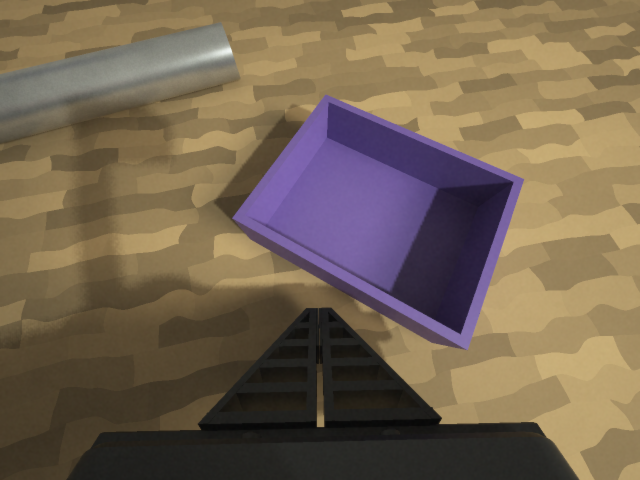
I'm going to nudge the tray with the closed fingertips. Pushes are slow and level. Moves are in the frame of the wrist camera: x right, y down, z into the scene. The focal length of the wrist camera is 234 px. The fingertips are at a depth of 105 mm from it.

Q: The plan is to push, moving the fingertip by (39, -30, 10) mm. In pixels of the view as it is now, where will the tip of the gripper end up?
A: (397, 249)

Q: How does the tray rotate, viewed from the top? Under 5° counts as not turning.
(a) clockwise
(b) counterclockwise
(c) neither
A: b

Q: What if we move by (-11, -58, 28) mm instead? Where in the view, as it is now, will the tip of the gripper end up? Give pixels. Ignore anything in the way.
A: (299, 198)

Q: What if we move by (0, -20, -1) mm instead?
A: (318, 272)

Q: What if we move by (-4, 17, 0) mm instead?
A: (308, 355)
